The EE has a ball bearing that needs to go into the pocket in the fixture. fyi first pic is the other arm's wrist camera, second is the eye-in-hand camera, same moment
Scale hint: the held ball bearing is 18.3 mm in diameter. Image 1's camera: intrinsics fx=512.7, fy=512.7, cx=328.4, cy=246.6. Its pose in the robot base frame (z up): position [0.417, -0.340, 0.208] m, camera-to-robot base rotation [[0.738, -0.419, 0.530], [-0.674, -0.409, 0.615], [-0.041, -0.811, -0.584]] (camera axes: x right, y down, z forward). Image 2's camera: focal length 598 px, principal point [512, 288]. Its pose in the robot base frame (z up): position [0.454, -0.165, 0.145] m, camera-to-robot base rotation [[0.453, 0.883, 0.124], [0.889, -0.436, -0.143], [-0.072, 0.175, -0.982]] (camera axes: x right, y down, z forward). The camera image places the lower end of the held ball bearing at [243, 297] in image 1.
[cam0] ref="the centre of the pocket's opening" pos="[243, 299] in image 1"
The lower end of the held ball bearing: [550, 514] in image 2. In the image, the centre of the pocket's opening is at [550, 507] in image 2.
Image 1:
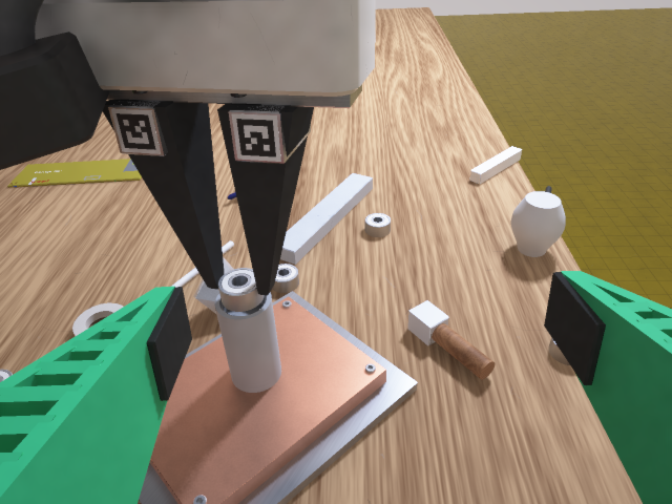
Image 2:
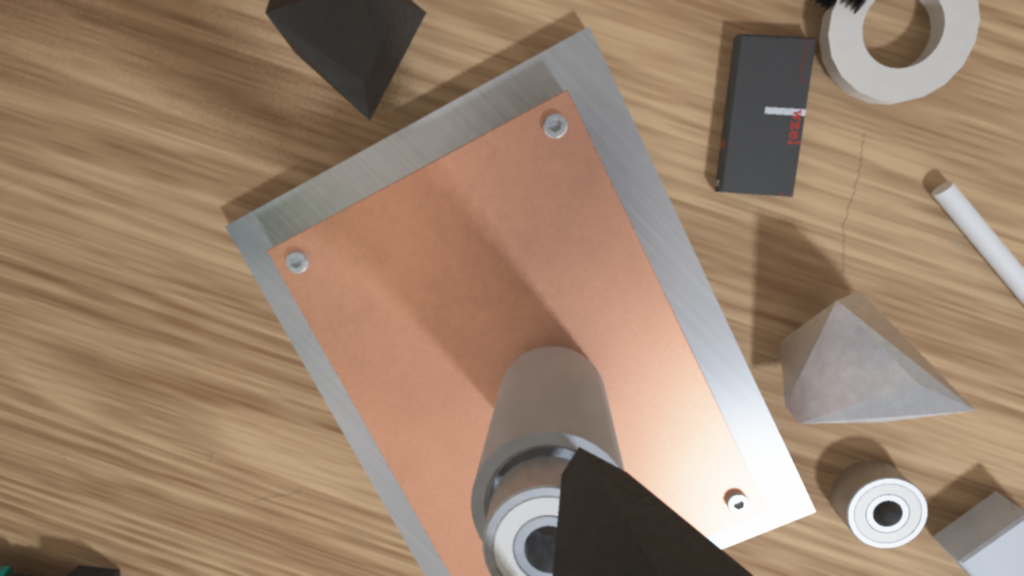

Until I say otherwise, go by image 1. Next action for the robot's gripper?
It's lined up and straight, so guide it straight in.
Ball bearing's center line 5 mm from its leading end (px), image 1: [241, 288]
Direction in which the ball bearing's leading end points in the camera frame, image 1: [0.06, 0.80, 0.59]
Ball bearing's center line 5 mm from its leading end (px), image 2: [550, 532]
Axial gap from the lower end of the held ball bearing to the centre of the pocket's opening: 0.16 cm
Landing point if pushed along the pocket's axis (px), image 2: [550, 508]
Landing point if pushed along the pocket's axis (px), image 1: [243, 299]
